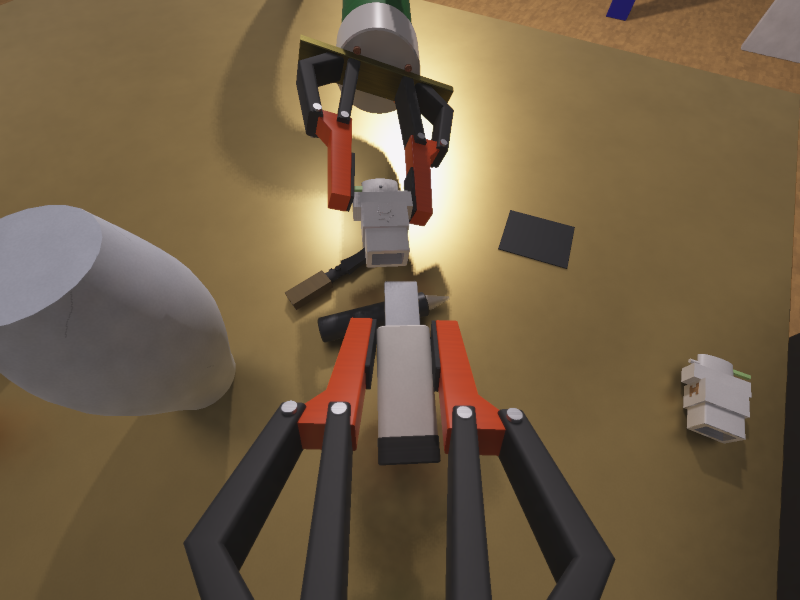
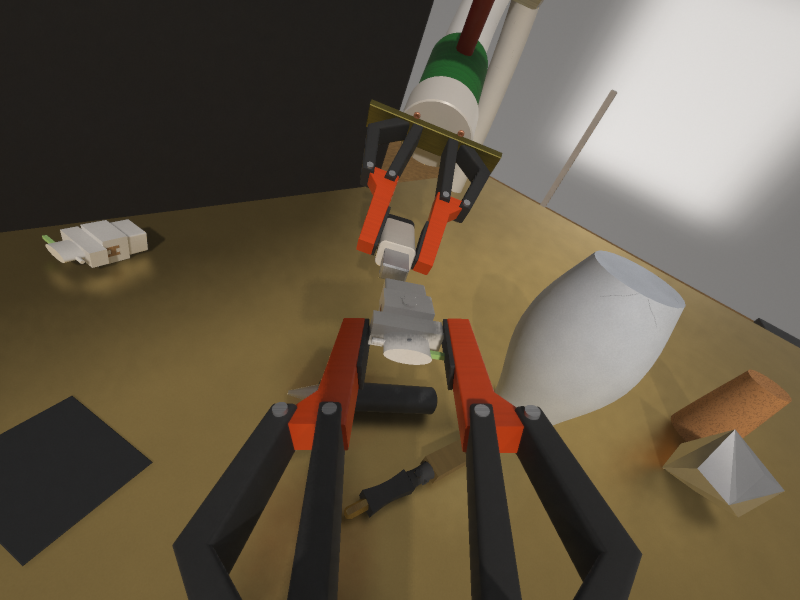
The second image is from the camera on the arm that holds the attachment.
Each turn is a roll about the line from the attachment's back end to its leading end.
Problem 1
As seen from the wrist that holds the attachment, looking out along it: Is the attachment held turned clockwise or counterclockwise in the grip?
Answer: Clockwise

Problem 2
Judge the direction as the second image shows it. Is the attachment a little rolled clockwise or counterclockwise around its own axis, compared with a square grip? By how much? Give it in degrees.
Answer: Clockwise, 14°

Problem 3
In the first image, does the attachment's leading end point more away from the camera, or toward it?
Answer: Toward

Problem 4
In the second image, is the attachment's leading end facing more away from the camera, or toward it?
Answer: Away
